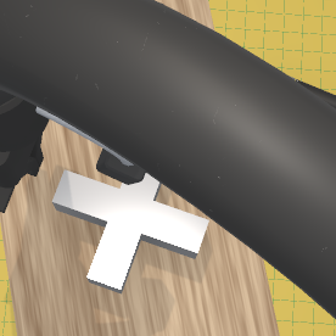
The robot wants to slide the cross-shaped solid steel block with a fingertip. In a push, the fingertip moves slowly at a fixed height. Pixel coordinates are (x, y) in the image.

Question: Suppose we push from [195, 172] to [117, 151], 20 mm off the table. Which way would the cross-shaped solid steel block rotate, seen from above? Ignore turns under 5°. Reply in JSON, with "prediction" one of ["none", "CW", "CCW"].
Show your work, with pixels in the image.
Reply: In the image, it goes mostly left.
The center of mass is at [130, 215].
The push's line passes above the center of mass.
Pushing left, above the center of mass, turns it counterclockwise.
Answer: {"prediction": "CCW"}
